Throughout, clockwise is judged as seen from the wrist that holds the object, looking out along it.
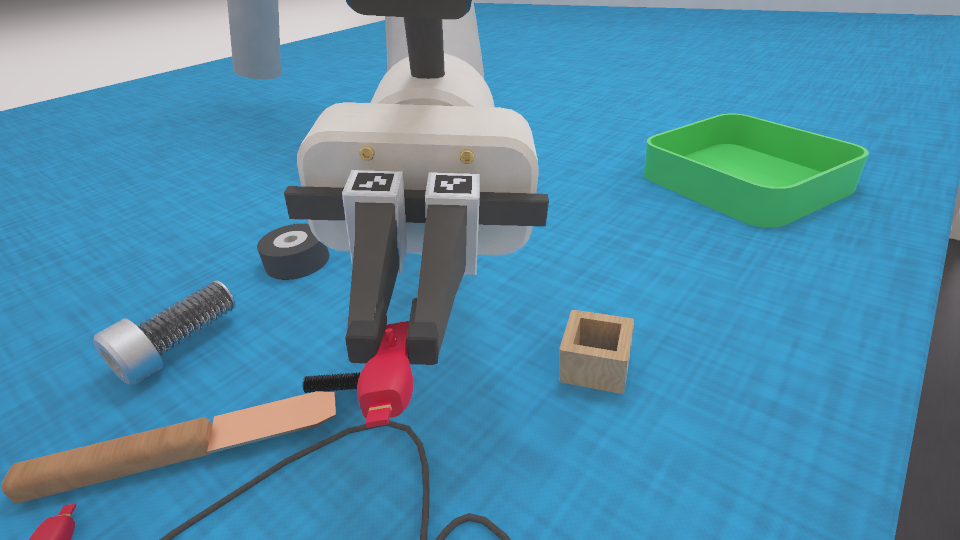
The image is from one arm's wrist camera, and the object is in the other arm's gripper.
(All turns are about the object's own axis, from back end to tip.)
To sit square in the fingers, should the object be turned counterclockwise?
Yes
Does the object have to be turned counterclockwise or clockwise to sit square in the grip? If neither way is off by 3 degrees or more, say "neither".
Counterclockwise
